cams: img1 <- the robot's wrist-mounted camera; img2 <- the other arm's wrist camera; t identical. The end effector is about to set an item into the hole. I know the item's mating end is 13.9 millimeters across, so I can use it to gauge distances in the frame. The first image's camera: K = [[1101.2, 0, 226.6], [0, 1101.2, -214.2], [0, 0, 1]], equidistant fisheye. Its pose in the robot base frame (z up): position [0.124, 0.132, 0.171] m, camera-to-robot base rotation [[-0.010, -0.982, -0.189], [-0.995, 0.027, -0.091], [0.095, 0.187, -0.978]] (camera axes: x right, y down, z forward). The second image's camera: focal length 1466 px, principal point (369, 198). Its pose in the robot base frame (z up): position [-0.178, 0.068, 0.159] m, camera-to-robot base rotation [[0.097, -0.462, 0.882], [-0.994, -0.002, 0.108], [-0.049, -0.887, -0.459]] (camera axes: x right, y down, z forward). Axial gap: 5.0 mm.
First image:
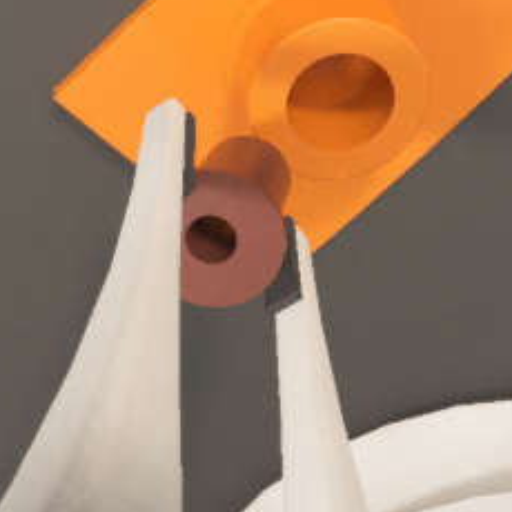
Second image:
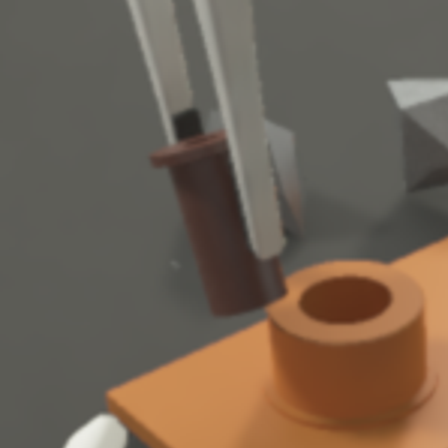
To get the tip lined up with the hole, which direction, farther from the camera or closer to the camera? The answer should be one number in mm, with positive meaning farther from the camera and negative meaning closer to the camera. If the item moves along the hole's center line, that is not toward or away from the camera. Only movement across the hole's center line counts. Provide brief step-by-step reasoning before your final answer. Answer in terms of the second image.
The second image: tip at (250, 303), hole at (345, 299)
The first image: tip at (245, 179), hole at (340, 103)
Let g be the gap along the axis, d the offset away from the second image's camera, and s the offset to the right in the second image
s ≈ -16.8 mm
In the second image it looks 0.5 mm out along the axis: 0.86 g + 0.52 d + 0.02 s = 0.5
In the first image it looks 5.4 mm out along the axis: 0.49 g - 0.85 d + 0.17 s = 5.4
Solving: g = 5.1 mm, d = -6.8 mm
Answer: +6.8
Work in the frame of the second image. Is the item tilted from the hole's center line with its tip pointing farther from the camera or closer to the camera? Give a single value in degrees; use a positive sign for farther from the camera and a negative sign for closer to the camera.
-18
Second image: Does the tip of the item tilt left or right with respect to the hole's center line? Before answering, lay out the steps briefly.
Tip at (250, 303)
20 mm back along its center line: (217, 193)
If it were straight, that would be at (240, 201)
The difference has a component of 23.2 px left
At about 5.93 px/mm, that's 23.2 / 5.93 = 3.9 mm
Its tail end leans asin(3.9 / 20) = 11° that way, so its tip points right
Answer: right
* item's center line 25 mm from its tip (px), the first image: (217, 229)
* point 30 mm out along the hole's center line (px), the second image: (335, 148)
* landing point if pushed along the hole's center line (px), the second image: (252, 327)
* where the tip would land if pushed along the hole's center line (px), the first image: (242, 163)
